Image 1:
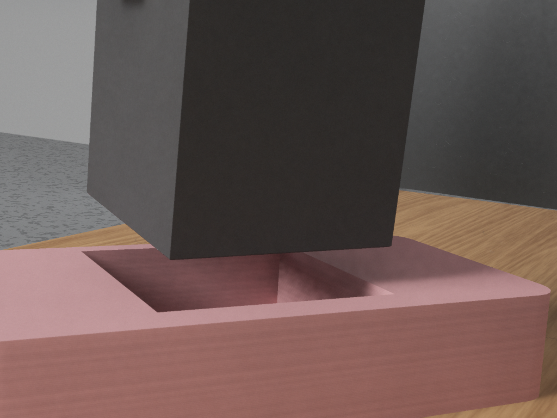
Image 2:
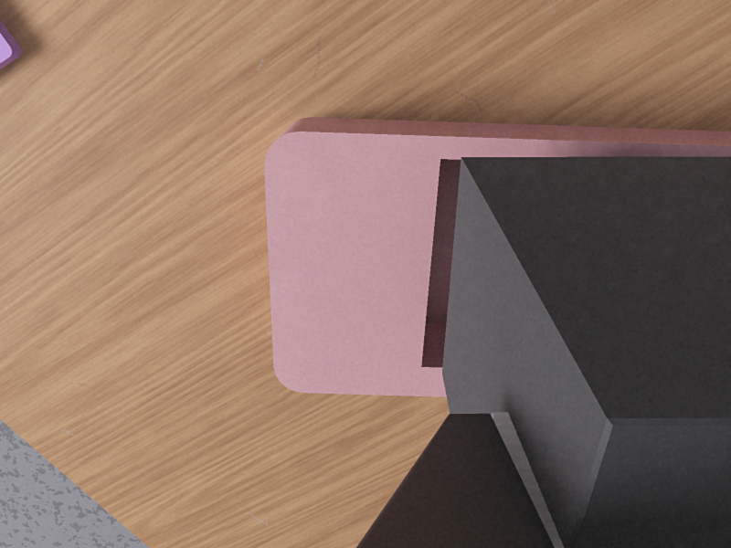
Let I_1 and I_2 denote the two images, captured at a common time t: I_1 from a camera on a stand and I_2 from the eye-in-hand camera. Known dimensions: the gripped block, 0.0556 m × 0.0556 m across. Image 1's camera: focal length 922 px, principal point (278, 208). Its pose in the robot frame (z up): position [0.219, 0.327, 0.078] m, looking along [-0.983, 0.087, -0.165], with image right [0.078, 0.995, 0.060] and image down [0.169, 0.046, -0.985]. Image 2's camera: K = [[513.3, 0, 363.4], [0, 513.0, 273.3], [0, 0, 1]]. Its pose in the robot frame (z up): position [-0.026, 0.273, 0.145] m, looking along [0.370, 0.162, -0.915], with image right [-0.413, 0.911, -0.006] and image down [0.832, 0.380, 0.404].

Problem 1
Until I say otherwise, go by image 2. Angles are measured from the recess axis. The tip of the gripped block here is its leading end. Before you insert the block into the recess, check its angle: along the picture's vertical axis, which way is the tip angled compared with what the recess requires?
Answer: Up

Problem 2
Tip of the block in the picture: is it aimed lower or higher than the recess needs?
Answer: higher

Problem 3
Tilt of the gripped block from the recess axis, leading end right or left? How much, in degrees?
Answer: 0°

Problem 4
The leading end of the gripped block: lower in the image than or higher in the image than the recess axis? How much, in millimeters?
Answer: Higher, 5 mm

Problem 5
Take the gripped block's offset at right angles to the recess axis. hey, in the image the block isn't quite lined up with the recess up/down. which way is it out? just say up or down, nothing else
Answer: up

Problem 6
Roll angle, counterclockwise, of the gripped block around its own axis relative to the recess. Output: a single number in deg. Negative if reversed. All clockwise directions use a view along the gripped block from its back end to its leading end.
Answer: 2

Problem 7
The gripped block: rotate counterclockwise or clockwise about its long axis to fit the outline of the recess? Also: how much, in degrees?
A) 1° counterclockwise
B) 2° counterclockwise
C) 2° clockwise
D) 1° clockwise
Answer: C
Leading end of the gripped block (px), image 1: (232, 219)
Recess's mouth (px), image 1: (229, 271)
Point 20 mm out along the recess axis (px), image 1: (234, 189)
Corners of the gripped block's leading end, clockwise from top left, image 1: (86, 193), (277, 189), (391, 247), (169, 260)
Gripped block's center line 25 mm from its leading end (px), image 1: (241, 117)
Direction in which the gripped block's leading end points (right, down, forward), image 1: [-0.10, 0.97, 0.24]
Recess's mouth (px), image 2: (542, 275)
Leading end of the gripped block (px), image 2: (572, 276)
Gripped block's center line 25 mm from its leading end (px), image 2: (620, 342)
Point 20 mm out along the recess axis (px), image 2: (571, 313)
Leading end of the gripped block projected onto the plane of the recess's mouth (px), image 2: (555, 257)
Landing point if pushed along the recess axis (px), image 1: (229, 266)
